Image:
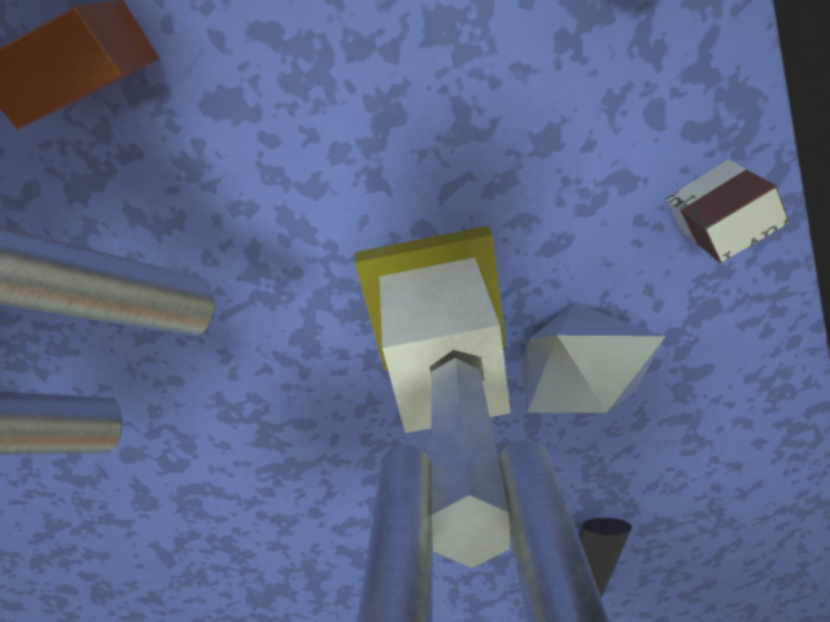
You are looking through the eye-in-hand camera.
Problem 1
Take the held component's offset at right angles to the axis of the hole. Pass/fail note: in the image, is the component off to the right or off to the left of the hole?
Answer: Off to the left

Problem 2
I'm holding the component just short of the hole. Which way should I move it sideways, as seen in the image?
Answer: Right.

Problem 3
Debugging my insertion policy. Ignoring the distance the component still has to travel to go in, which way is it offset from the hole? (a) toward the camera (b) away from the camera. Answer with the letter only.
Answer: a

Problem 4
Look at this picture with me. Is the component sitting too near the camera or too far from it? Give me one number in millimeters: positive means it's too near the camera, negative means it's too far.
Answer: +6.2 mm

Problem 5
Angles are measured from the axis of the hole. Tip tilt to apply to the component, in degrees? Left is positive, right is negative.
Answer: +3°

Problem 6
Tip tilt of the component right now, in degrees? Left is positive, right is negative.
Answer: -3°

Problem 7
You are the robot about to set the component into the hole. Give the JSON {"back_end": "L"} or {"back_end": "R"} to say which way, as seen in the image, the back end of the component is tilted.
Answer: {"back_end": "L"}

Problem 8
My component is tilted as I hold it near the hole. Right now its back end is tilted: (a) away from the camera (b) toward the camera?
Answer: b

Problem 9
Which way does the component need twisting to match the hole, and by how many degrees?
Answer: Counterclockwise, 7°

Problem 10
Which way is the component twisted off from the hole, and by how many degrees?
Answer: Clockwise, 7°

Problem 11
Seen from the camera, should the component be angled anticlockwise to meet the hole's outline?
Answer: Yes
